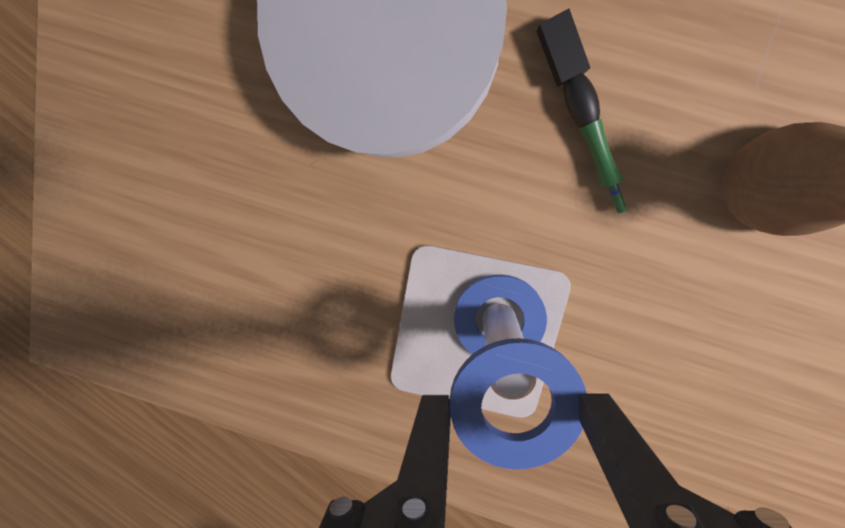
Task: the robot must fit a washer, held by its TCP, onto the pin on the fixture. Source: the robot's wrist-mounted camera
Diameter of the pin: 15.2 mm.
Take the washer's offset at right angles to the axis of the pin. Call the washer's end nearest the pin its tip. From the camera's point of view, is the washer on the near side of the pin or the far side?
The far side.

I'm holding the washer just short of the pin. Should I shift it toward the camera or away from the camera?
I should shift it toward the camera.

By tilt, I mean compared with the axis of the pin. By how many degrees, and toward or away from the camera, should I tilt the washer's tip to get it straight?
2 degrees, toward the camera.

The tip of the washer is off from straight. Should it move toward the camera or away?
toward

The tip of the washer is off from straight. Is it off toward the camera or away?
away

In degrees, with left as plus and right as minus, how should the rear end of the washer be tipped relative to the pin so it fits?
+5°
